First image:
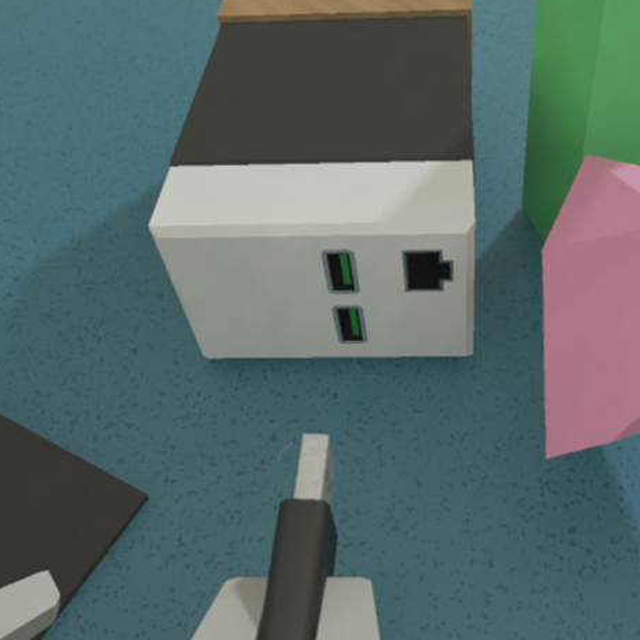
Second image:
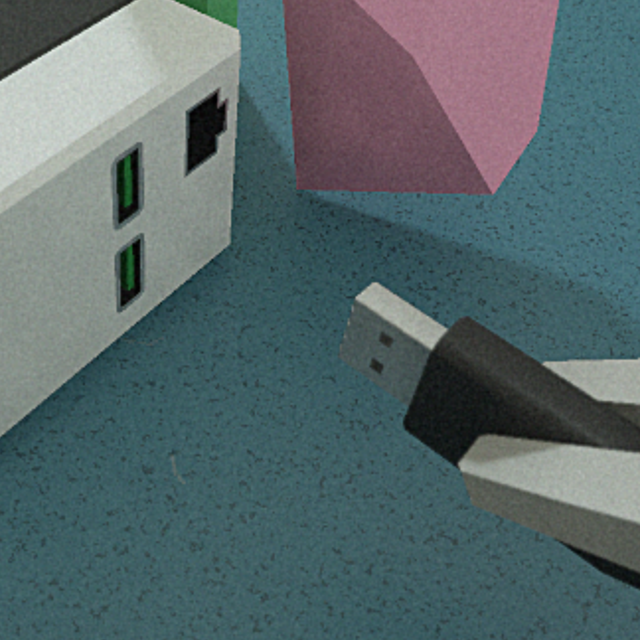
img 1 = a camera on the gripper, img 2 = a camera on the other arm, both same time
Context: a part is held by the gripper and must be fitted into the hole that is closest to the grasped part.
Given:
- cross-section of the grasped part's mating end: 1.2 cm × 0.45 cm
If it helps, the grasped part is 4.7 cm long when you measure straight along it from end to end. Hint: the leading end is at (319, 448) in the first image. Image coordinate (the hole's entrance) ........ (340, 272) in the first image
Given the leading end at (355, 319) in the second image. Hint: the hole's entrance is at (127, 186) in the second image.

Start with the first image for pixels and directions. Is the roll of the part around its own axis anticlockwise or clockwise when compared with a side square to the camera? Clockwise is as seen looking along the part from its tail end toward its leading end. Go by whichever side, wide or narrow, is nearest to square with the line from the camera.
Anticlockwise
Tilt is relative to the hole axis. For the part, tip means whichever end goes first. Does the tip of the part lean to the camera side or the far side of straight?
It leans to the camera side, by 4.9°.
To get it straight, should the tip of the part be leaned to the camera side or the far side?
Lean it 4.9° to the far side.
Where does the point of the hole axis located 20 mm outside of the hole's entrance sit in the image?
(331, 350)
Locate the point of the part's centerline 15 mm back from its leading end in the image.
(308, 536)
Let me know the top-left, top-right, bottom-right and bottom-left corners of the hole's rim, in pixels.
(325, 252), (349, 252), (355, 290), (333, 291)
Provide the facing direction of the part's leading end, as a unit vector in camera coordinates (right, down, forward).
[0.04, -0.77, 0.64]
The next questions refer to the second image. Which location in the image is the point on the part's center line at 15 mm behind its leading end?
(452, 385)
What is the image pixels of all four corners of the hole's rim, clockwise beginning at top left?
(115, 163), (138, 146), (139, 209), (117, 225)
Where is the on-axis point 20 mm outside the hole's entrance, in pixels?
(232, 247)
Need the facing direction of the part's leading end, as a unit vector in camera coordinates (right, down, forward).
[-0.73, -0.51, 0.46]
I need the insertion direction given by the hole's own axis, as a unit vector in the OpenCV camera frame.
[-0.75, -0.43, 0.50]
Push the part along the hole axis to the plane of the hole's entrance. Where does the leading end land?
(127, 186)
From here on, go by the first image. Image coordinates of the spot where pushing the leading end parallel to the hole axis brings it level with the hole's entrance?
(340, 272)
